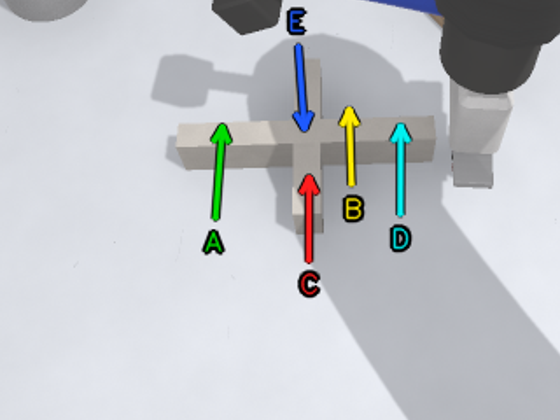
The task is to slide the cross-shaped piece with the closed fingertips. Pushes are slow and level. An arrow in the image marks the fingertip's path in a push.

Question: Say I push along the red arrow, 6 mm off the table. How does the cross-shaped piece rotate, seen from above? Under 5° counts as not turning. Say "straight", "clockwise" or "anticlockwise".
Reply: straight
